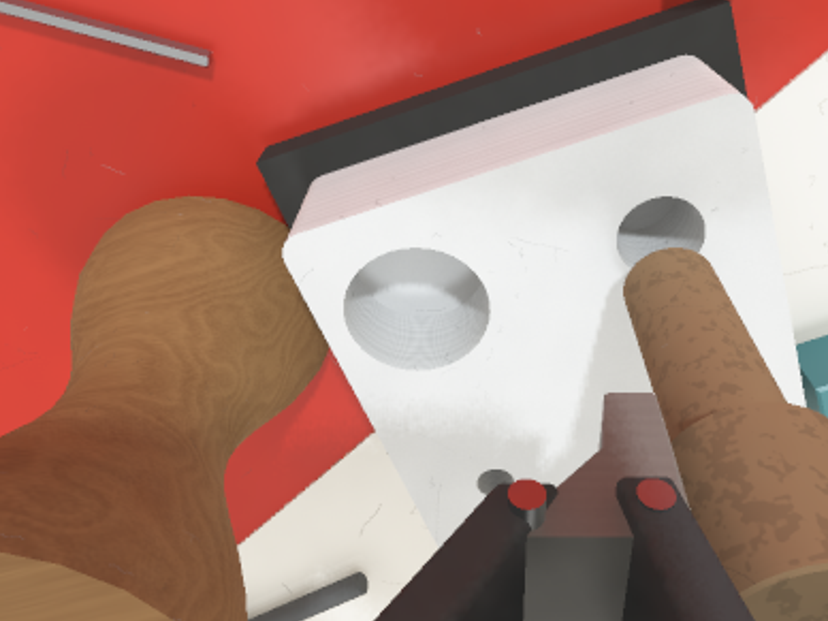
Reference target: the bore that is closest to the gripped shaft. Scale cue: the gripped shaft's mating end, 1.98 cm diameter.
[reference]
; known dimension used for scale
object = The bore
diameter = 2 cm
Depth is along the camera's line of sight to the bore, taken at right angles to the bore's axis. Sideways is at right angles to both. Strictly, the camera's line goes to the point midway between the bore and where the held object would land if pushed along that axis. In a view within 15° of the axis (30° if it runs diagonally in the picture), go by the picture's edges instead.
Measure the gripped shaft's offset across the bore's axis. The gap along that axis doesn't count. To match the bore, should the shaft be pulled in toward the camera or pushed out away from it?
Pulled in
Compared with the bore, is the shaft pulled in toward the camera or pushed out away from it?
Pushed out
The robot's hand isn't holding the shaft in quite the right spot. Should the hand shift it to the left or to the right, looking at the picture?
It should shift it to the right.
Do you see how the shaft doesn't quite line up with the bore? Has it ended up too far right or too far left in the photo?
It's ended up too far left.
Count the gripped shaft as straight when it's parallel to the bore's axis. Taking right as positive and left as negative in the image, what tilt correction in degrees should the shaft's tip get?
-2.0°
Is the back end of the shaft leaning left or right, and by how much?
Left, 2.0°
